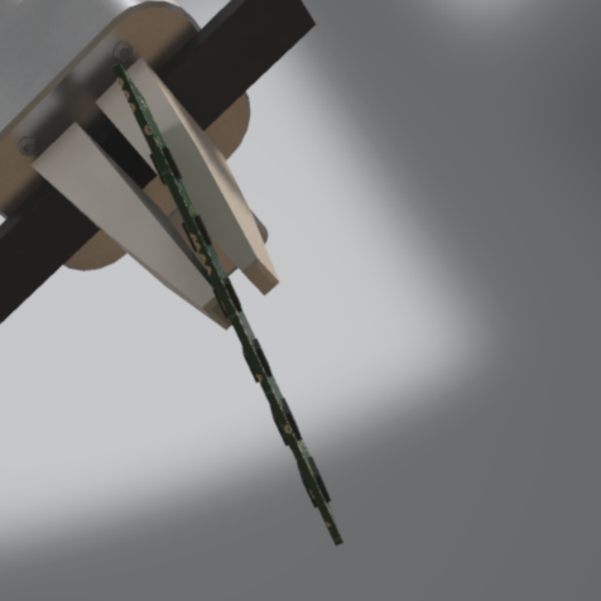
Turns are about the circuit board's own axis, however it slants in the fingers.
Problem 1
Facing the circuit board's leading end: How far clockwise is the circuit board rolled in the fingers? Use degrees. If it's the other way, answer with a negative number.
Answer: 17
